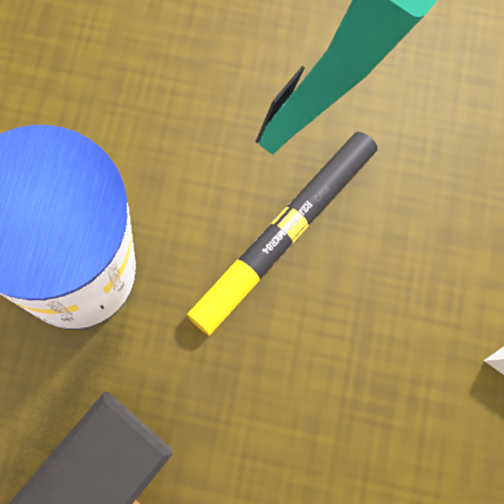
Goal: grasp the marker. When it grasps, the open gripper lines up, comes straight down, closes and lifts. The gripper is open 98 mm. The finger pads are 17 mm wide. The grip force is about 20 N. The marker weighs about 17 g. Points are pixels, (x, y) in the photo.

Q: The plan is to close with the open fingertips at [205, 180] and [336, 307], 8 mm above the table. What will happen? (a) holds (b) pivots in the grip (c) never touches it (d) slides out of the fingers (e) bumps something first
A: a
